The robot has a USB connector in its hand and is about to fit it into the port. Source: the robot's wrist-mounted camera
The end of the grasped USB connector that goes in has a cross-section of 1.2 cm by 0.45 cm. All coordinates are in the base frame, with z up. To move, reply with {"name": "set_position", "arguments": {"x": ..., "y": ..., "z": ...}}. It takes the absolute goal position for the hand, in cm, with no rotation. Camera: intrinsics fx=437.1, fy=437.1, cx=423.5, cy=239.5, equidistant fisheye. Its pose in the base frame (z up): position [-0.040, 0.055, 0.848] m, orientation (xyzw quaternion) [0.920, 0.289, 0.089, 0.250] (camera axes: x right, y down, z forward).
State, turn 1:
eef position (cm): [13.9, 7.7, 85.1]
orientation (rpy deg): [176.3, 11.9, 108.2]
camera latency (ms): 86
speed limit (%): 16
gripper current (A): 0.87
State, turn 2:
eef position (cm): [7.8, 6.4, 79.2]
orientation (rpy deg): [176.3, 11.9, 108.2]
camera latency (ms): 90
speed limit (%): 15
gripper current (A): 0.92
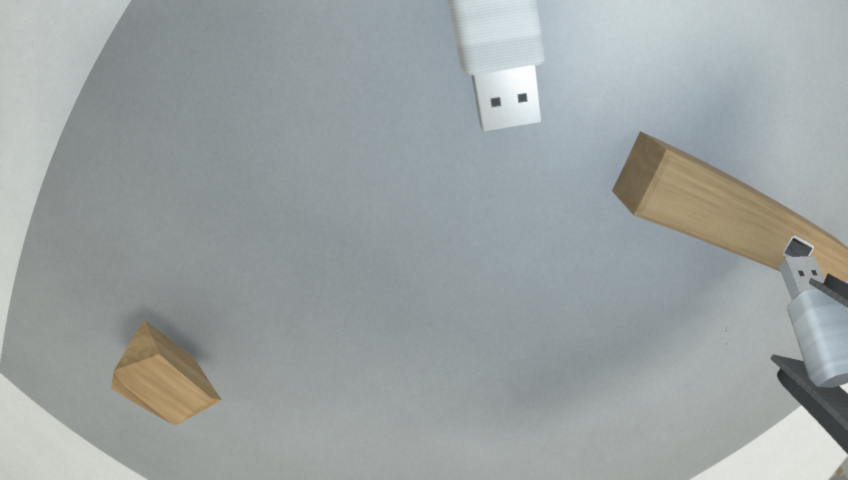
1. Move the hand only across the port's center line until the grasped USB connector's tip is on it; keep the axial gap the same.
{"name": "set_position", "arguments": {"x": 8.0, "y": 6.7, "z": 79.2}}
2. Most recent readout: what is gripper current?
0.92 A
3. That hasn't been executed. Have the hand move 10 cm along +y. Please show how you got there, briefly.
Now at [7.8, 6.4, 79.2]
Move by [0.0, 10.0, 0.0]
x: 7.8 + 0.0 = 7.8
y: 6.4 + 10.0 = 16.4
z: 79.2 + 0.0 = 79.2
So: {"name": "set_position", "arguments": {"x": 7.8, "y": 16.4, "z": 79.2}}
